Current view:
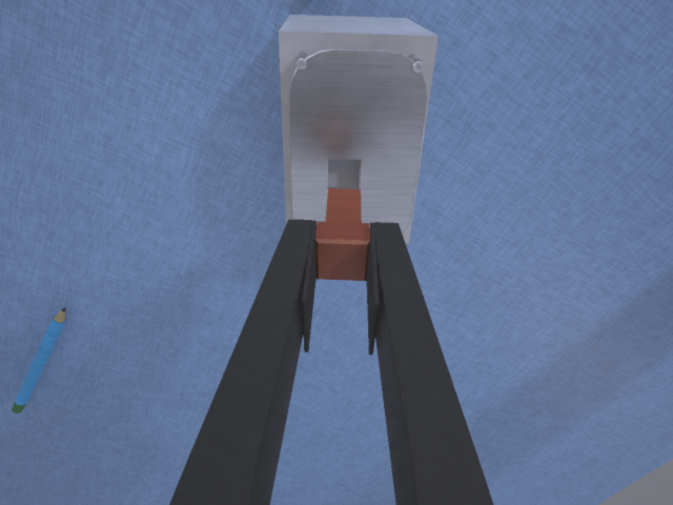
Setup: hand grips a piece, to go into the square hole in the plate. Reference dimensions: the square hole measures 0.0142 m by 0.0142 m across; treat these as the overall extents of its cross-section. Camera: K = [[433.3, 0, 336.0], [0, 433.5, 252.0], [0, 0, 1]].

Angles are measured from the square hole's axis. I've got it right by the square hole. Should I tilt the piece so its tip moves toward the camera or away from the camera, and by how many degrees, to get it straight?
Tip away from the camera, 6°
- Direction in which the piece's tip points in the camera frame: [0.03, -0.63, 0.78]
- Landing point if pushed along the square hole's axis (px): (341, 173)

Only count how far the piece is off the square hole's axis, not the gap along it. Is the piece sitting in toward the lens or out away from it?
in

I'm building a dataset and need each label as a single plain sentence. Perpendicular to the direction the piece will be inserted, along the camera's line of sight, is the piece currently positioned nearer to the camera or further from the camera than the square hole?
It is positioned nearer to the camera.
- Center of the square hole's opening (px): (343, 175)
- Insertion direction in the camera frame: [-0.03, -0.54, 0.84]
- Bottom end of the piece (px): (344, 202)
